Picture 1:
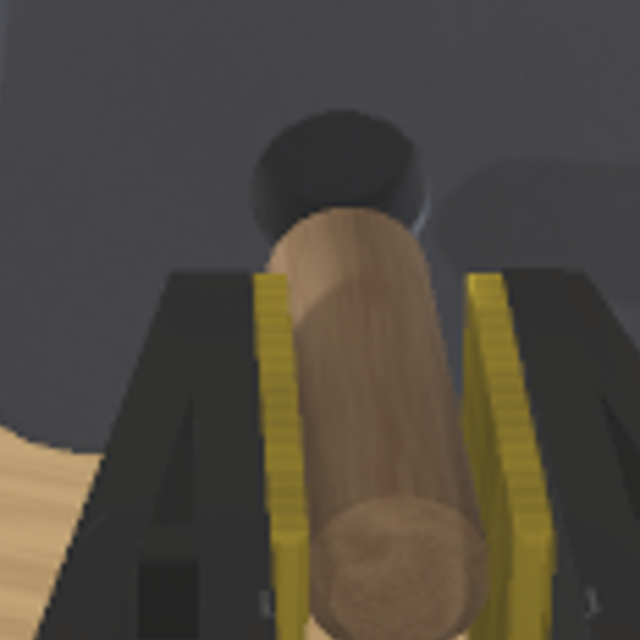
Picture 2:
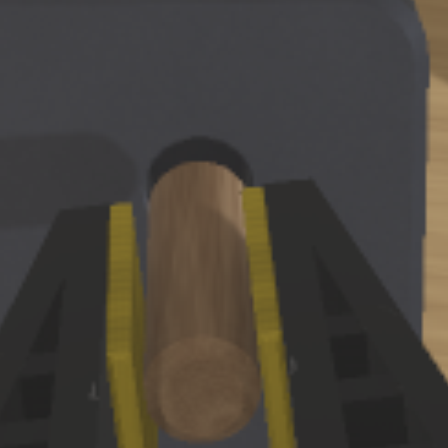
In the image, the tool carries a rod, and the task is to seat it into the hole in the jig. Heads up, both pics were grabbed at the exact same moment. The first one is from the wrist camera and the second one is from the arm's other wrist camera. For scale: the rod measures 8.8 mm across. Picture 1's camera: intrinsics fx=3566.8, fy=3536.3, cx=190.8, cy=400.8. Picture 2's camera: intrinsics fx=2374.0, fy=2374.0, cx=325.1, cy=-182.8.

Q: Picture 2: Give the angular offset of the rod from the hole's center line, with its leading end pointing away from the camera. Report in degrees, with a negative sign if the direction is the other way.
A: -1
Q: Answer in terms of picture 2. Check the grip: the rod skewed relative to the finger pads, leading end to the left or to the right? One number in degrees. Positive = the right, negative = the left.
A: 1
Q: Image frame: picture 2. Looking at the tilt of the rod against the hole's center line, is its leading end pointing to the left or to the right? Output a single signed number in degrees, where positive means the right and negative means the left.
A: 1
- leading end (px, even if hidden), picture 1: [345, 270]
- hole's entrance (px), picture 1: [341, 192]
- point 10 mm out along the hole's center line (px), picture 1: [350, 269]
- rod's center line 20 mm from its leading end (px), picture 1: [373, 441]
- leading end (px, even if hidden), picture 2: [199, 202]
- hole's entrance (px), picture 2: [198, 188]
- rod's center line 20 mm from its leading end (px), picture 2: [200, 306]
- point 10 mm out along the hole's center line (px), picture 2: [201, 234]
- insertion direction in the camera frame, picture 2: [-0.08, -0.25, 0.97]
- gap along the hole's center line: 6.8 mm
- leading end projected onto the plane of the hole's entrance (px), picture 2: [197, 171]
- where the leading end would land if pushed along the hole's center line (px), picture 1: [339, 218]
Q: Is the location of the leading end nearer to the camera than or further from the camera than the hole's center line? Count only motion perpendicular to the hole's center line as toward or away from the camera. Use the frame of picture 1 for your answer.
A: further
